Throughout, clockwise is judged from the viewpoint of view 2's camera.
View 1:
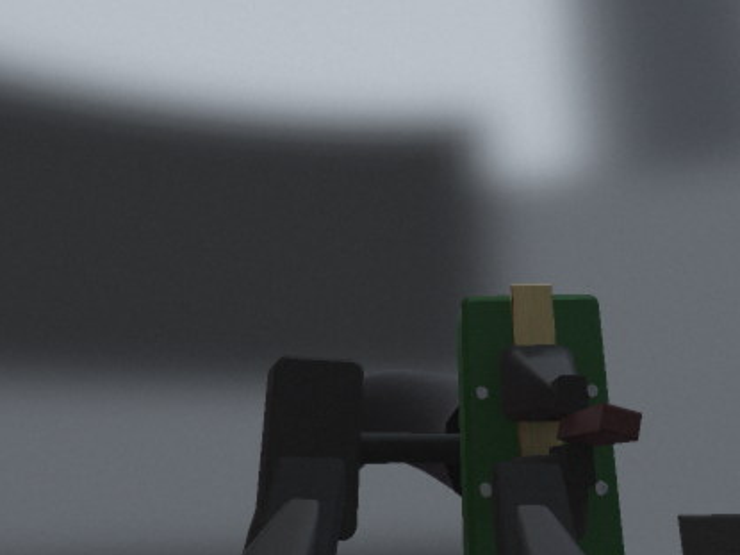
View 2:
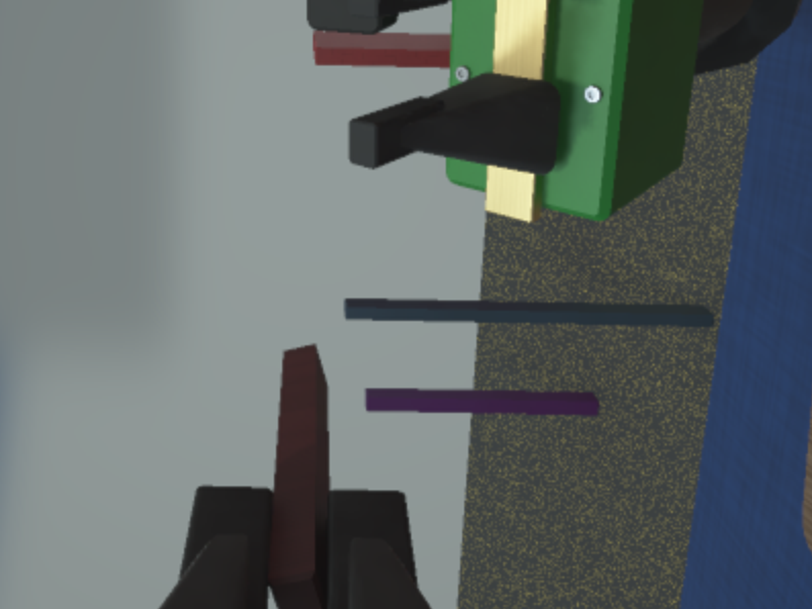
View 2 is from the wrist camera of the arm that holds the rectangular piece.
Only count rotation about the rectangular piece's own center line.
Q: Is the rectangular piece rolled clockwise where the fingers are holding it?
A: No

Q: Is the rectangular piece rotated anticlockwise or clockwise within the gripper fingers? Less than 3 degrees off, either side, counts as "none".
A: Anticlockwise

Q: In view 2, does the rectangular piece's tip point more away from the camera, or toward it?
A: Away
